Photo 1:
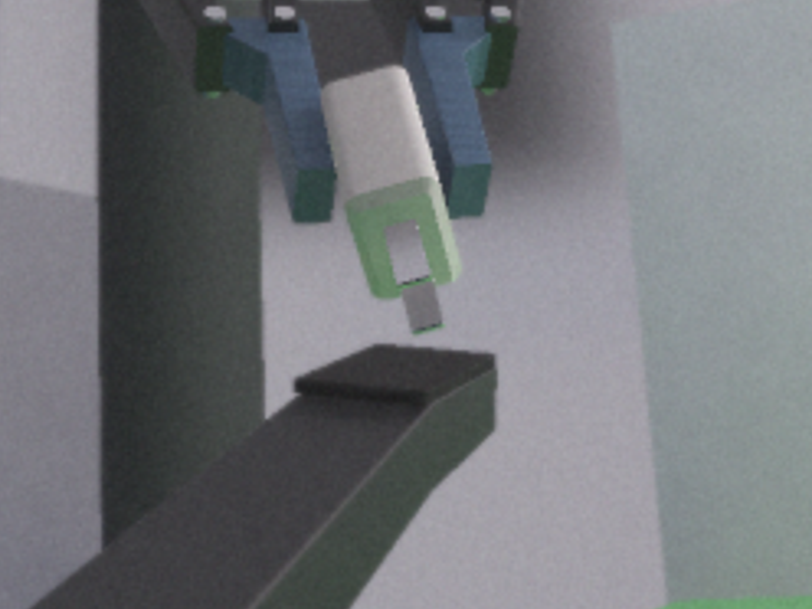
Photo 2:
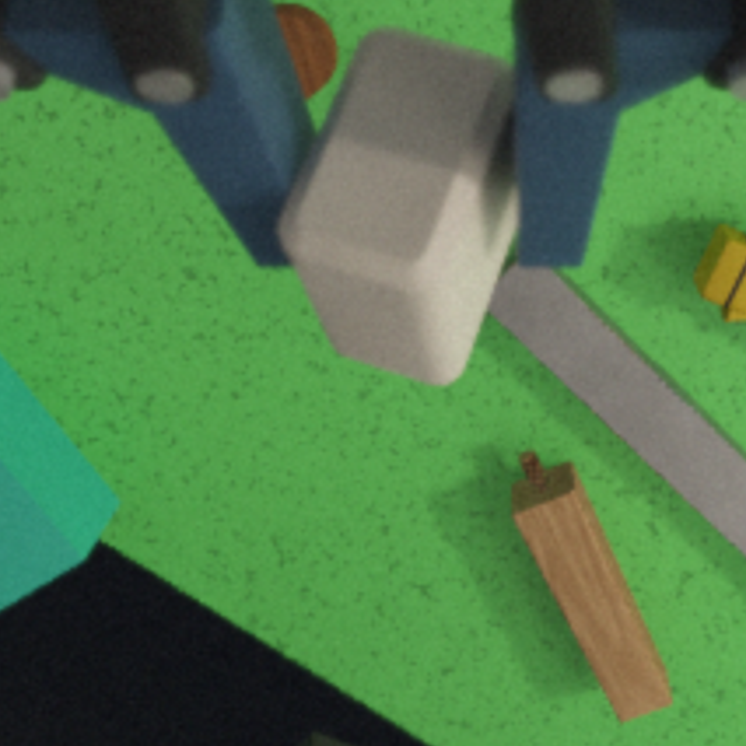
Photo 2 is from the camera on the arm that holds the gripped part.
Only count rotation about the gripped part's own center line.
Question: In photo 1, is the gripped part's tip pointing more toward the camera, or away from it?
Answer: Toward
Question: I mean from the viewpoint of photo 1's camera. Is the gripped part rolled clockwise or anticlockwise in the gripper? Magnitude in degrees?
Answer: Anticlockwise, 18°
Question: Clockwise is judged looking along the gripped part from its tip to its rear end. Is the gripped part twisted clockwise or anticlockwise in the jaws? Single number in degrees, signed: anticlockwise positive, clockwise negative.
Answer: 18
